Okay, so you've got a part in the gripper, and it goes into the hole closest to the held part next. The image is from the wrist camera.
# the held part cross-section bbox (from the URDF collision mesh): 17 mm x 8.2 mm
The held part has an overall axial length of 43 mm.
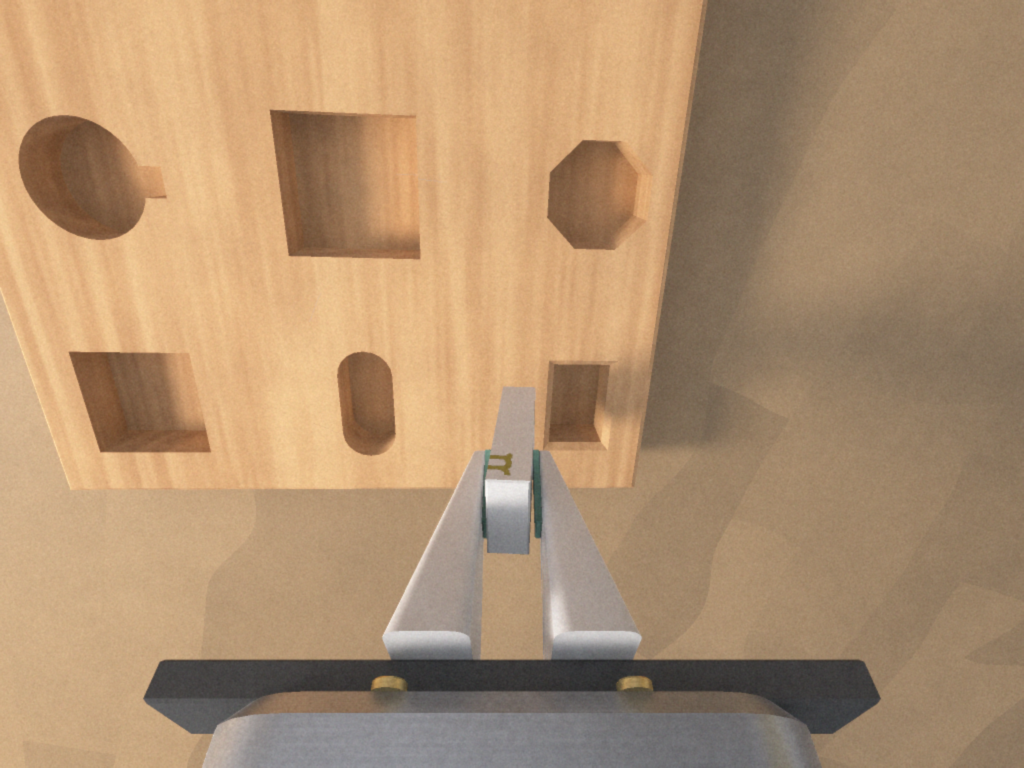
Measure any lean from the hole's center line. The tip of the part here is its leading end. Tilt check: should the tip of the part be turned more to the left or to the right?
left
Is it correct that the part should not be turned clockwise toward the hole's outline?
No
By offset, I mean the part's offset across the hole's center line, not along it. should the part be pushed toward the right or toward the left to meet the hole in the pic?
toward the right
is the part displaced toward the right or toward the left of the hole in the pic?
toward the left
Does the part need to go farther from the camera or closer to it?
Farther from the camera, by 6 mm.
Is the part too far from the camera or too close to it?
Too close to the camera, by 6 mm.
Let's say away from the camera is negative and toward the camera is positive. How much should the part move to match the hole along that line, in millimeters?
-6 mm
